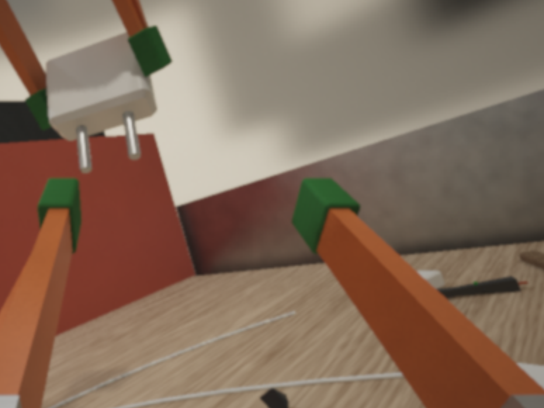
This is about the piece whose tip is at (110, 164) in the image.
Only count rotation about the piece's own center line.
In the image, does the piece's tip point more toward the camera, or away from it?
Toward

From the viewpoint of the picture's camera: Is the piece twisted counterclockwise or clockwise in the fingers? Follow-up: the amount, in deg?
14.9° clockwise

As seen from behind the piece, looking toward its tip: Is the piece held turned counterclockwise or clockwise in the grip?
Counterclockwise

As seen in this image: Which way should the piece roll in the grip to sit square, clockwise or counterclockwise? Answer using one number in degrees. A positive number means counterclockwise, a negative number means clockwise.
14.9

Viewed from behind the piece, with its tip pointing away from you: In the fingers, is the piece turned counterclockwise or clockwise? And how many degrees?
14.9° counterclockwise
